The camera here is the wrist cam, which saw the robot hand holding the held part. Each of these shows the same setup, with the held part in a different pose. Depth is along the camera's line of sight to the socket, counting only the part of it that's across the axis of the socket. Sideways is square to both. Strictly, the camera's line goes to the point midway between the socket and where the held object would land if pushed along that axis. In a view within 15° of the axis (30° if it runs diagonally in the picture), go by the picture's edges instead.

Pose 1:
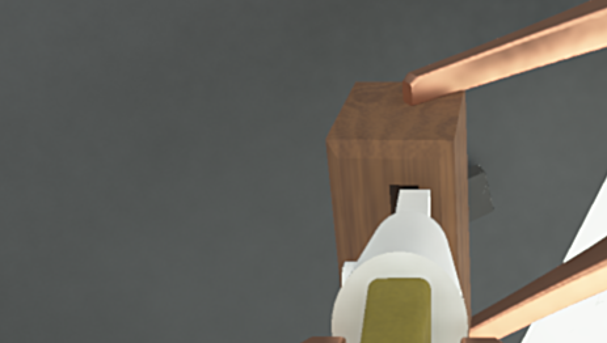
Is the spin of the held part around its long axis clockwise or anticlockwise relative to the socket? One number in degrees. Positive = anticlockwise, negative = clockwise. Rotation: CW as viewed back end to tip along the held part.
-1.2

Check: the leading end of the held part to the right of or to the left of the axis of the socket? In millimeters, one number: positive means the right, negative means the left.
2.0

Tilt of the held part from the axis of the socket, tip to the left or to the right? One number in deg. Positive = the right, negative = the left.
-2.3

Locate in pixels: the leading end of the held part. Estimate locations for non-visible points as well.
(415, 213)

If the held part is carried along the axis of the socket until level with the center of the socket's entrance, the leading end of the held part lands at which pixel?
(418, 201)

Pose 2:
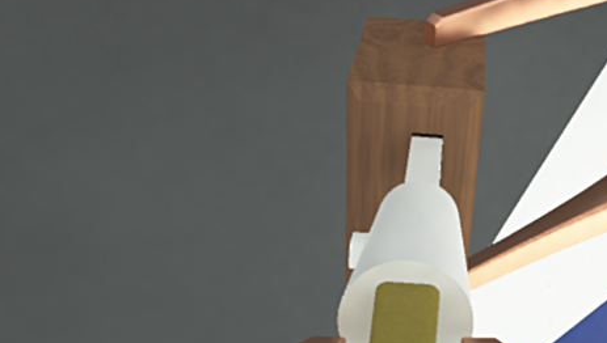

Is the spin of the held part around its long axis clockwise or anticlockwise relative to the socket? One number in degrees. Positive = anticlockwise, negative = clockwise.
0.0

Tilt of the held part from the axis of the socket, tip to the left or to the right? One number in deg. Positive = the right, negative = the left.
-0.1

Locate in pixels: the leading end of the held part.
(425, 158)

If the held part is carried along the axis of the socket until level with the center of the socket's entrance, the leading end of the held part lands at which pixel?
(426, 156)

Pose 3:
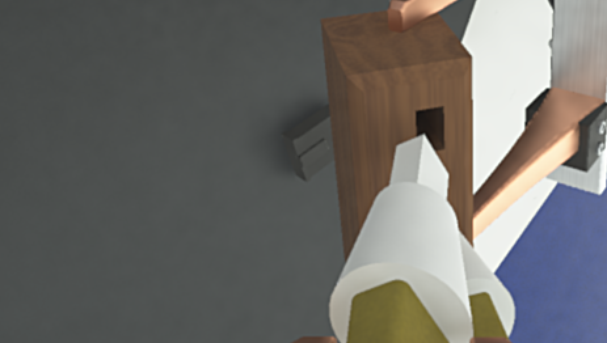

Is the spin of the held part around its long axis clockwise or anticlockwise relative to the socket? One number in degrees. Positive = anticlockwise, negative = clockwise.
26.0

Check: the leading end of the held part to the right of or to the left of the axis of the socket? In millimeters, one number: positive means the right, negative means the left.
-3.4

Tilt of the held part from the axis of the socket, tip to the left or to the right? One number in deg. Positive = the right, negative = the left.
18.5

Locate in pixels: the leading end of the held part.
(423, 158)

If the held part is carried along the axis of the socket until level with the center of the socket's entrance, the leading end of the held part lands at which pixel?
(409, 133)

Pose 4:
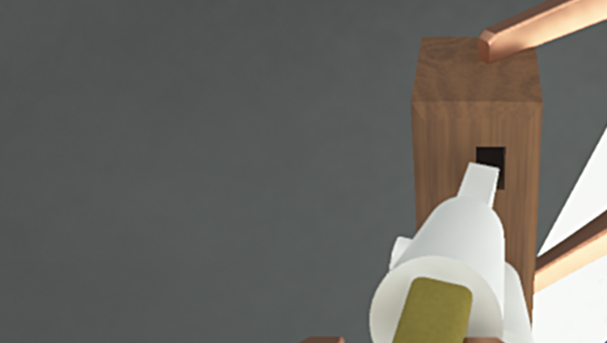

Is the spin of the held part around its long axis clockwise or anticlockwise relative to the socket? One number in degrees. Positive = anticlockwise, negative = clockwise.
-8.3

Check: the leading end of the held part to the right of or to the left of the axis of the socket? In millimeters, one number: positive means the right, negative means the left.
-1.7

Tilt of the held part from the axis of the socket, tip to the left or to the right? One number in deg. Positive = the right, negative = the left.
8.4

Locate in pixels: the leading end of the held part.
(480, 187)

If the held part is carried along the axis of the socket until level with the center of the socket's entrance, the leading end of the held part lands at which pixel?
(480, 169)
